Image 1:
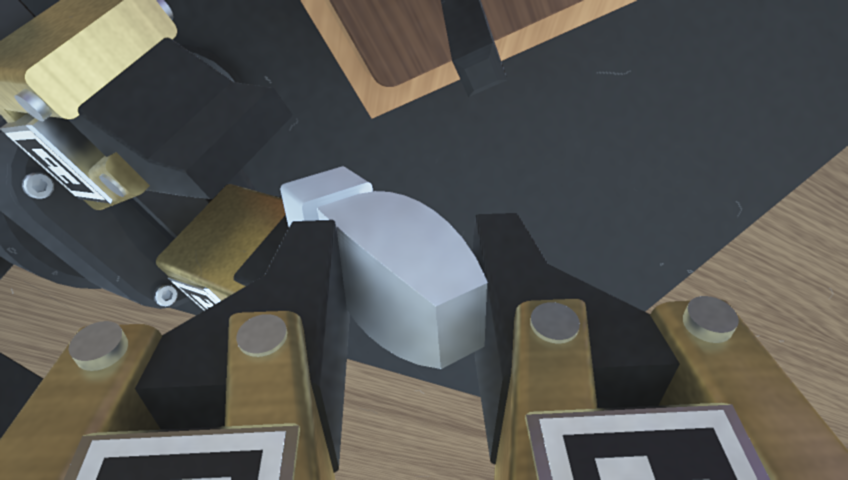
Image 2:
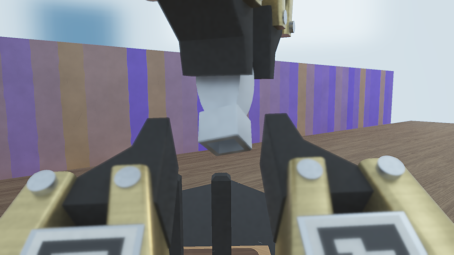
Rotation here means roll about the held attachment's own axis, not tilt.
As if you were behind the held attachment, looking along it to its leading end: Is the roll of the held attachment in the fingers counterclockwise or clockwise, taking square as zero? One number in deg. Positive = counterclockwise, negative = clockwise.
4
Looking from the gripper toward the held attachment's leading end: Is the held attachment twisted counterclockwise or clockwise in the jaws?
Counterclockwise
